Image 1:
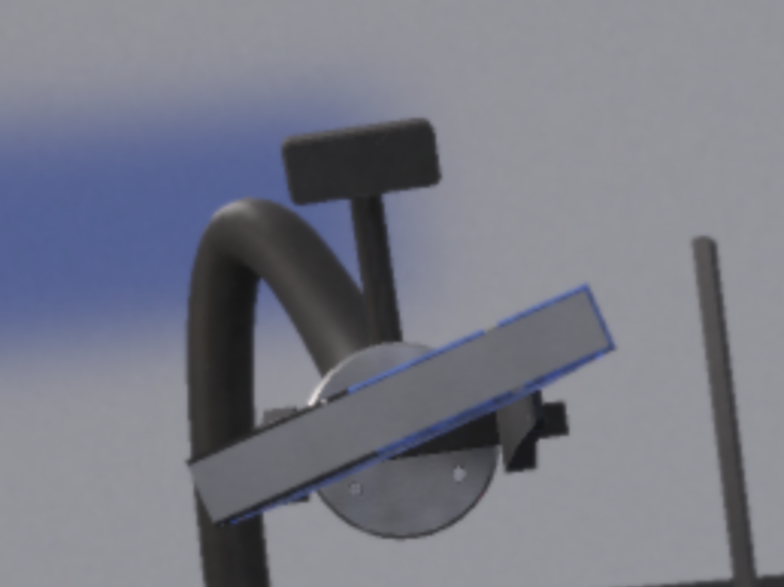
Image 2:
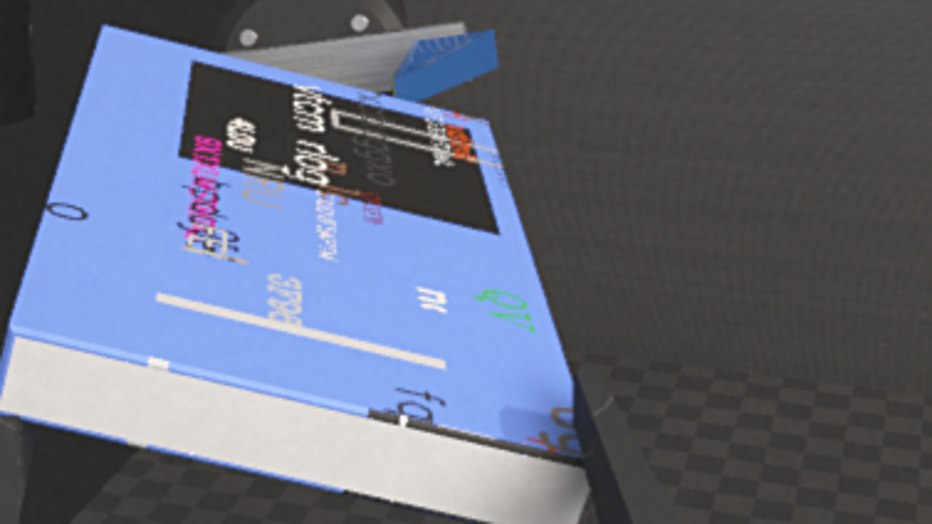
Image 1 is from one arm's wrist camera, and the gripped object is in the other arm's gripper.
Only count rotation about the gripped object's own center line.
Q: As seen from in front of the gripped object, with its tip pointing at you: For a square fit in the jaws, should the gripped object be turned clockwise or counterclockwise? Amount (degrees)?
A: 16° clockwise
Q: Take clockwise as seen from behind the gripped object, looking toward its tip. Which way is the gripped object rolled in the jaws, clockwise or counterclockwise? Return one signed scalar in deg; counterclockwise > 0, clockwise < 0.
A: -16
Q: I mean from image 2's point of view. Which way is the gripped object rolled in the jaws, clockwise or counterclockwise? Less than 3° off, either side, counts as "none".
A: clockwise
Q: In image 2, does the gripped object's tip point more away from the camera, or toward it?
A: away
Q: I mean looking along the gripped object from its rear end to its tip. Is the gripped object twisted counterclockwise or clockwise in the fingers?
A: clockwise
